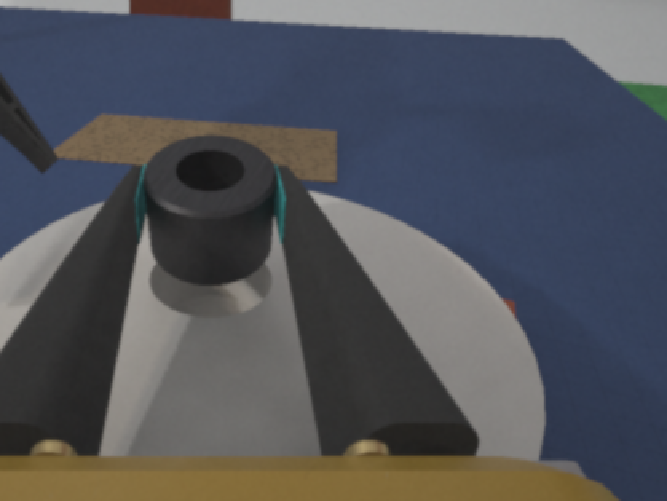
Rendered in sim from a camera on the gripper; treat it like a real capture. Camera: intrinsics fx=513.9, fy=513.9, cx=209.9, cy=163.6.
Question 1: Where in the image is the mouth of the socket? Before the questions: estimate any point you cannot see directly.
(210, 276)
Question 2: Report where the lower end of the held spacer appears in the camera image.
(210, 238)
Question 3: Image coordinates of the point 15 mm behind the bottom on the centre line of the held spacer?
(210, 199)
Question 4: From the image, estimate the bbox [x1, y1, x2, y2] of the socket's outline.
[149, 243, 272, 317]
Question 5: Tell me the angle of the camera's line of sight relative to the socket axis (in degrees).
54
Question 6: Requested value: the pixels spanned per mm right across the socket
3.4
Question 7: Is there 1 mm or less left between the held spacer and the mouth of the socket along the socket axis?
No
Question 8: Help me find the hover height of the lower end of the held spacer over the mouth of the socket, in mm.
10.4
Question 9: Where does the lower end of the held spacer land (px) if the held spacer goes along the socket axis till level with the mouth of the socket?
(210, 267)
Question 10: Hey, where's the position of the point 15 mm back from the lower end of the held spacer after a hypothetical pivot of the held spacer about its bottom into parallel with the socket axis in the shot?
(210, 193)
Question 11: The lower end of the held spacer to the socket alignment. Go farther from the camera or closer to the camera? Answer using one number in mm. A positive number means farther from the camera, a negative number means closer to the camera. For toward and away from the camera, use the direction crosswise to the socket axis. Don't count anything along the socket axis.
-4.4
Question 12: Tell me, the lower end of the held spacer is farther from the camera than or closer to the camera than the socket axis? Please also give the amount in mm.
4.4 mm farther
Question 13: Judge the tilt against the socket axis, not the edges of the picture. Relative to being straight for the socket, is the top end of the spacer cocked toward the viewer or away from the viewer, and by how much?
Toward the viewer, 13°
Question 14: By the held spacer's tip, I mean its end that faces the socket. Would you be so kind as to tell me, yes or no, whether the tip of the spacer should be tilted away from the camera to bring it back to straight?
No
